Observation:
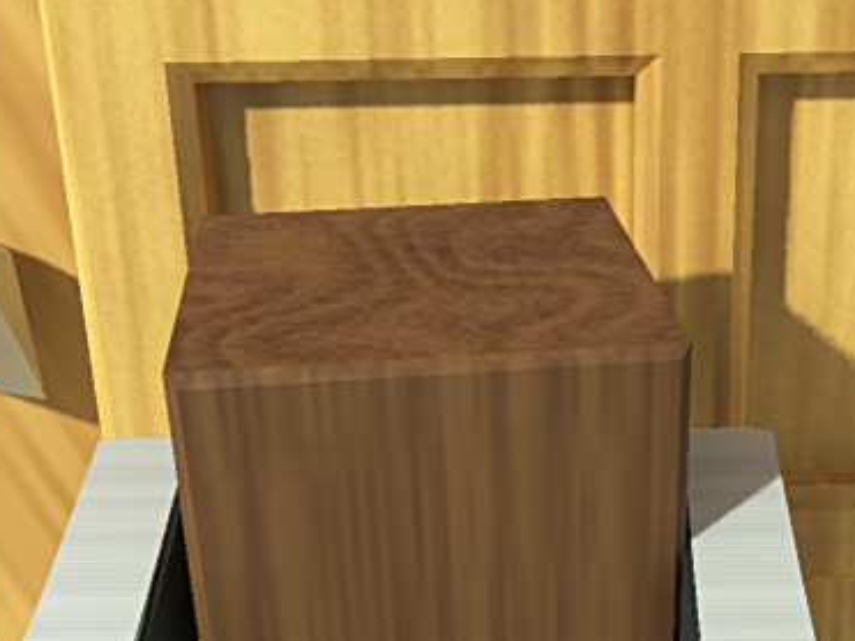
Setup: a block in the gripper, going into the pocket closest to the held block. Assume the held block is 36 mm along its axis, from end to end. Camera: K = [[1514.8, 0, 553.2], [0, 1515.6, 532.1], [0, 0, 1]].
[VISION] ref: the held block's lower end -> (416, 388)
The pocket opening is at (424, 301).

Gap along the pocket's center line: 13.3 mm
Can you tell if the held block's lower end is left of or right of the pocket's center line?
Right
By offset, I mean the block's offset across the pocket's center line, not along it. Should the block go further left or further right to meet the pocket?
left
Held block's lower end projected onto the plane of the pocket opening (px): (428, 344)
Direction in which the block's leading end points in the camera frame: [-0.13, -0.47, 0.87]
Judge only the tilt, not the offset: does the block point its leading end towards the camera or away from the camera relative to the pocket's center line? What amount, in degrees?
Towards, 2 degrees
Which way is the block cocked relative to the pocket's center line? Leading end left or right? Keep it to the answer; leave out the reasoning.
Left
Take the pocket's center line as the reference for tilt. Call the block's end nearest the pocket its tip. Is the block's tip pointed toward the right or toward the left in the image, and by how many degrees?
Toward the left, 9°
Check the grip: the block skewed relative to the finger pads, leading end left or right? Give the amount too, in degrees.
Left, 8 degrees
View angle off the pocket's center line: 16 degrees
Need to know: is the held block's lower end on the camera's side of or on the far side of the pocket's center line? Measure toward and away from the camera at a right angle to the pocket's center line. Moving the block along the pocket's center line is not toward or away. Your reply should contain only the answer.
Far side
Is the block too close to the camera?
No.
